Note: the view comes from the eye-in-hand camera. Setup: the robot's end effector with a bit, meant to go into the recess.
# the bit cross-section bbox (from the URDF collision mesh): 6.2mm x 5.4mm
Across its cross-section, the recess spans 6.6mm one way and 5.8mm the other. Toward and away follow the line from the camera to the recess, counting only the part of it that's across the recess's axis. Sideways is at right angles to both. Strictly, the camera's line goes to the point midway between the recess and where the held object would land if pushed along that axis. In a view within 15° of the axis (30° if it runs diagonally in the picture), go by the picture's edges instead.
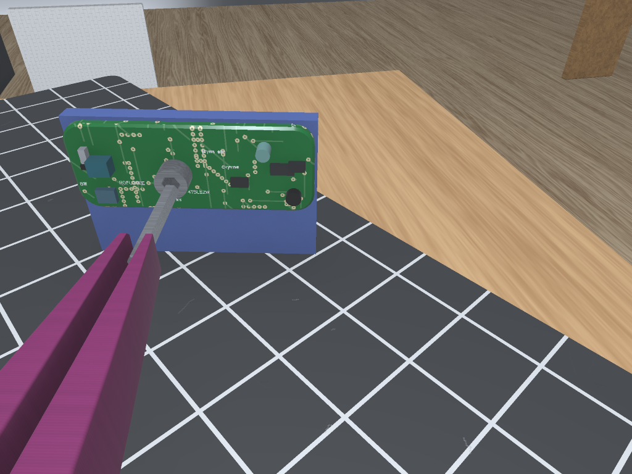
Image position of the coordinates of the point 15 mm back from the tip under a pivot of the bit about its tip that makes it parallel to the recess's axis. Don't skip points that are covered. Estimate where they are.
[160, 213]
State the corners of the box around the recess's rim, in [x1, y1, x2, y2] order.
[162, 178, 178, 191]
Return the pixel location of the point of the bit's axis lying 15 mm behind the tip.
[160, 213]
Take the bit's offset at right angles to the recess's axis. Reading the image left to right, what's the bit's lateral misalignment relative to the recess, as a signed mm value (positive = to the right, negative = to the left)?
+1.2 mm
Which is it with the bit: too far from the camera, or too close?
Too far from the camera, 0.7 mm.
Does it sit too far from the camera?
Yes.
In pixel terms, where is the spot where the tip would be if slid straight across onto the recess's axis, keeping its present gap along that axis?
[169, 187]
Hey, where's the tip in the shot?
[171, 190]
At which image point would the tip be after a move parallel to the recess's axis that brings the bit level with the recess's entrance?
[172, 187]
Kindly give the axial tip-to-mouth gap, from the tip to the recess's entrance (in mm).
2.2
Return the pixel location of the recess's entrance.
[170, 184]
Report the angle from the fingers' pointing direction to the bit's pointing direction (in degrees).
0.0
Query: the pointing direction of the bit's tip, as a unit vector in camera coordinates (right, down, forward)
[0.01, -0.60, 0.80]
